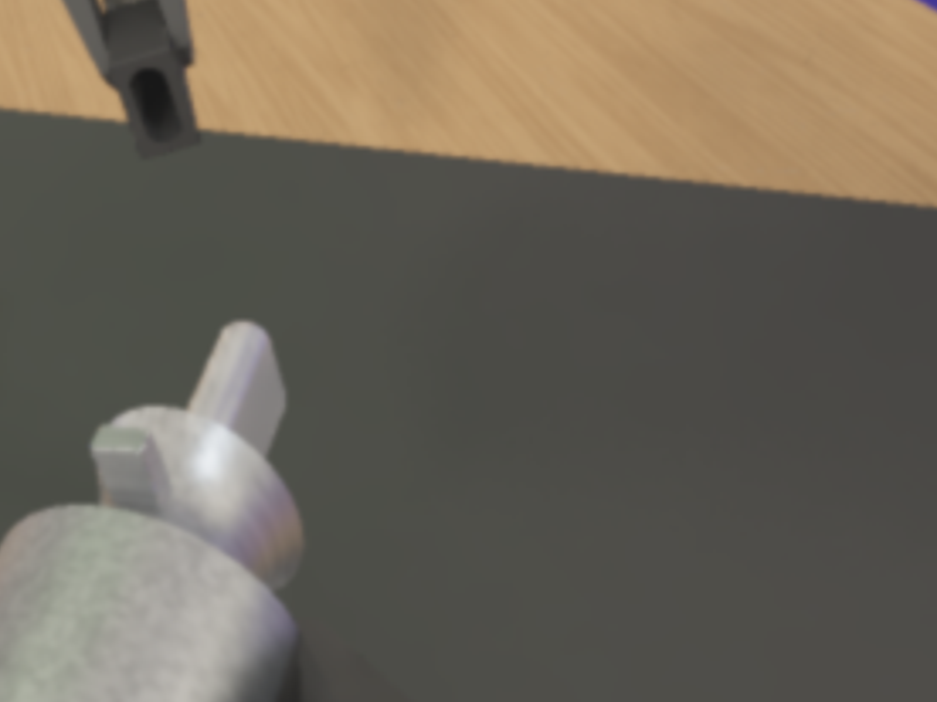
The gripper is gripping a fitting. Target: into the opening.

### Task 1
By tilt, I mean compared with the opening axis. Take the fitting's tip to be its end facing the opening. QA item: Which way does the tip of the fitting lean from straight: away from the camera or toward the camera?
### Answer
The tip leans 2° toward the camera.
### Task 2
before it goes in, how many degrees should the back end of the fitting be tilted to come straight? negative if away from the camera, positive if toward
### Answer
+2°
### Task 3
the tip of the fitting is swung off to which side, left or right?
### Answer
right
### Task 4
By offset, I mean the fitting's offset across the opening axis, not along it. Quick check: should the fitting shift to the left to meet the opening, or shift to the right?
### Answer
It should shift to the left.
